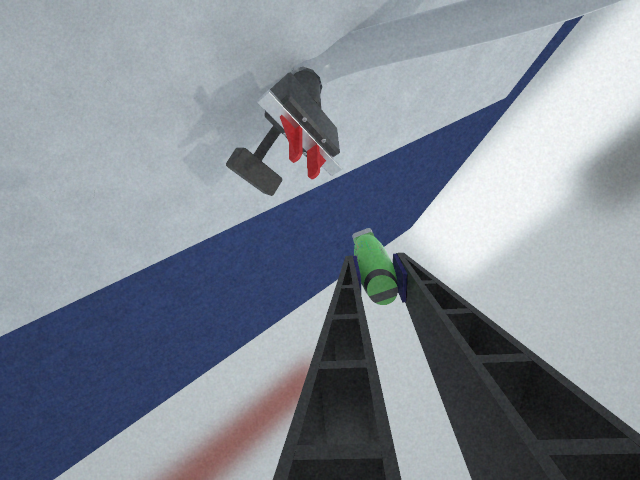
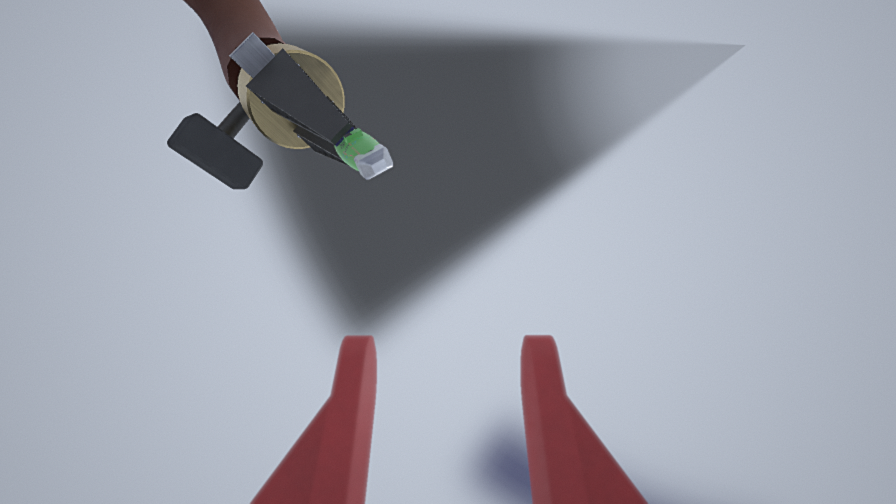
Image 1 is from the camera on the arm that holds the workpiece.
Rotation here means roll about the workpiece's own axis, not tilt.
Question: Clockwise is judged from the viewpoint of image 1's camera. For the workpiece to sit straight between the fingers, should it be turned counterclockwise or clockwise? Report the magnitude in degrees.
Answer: 18° clockwise
